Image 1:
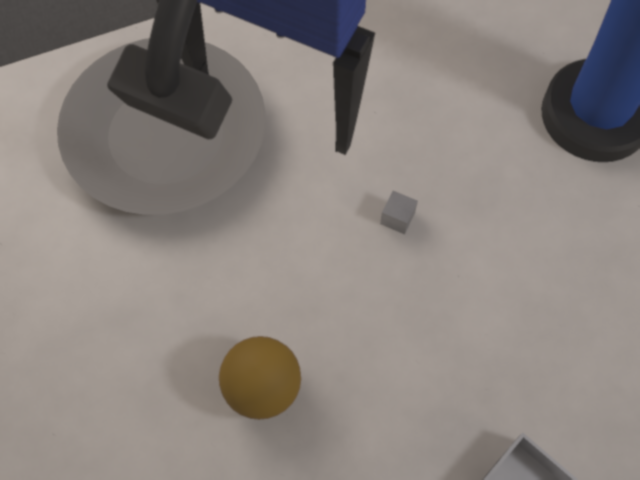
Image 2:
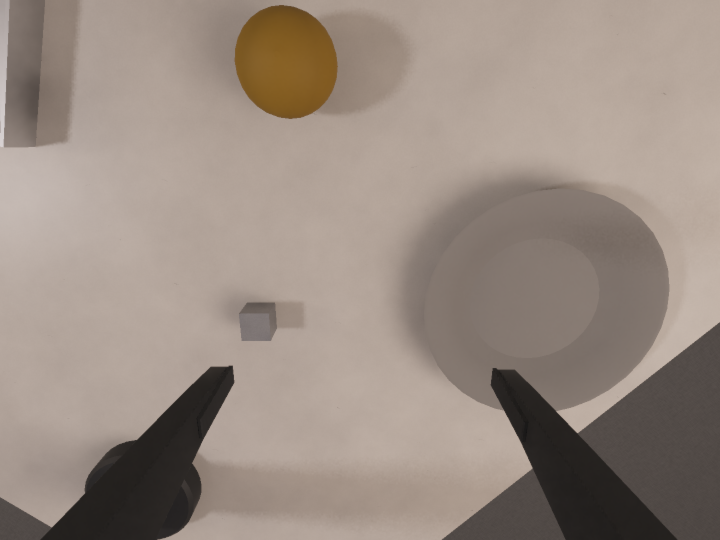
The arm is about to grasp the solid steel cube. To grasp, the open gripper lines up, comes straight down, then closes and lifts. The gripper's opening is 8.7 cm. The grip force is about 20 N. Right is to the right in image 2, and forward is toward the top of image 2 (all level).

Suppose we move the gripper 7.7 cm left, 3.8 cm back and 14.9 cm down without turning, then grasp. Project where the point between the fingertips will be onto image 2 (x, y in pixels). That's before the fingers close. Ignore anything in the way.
[255, 308]

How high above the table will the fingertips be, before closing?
1.1 cm

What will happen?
It's held firmly, and lifts cleanly.

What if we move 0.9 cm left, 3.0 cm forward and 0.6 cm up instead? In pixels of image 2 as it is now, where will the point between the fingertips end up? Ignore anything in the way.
[332, 298]

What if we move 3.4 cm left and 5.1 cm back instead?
[273, 494]
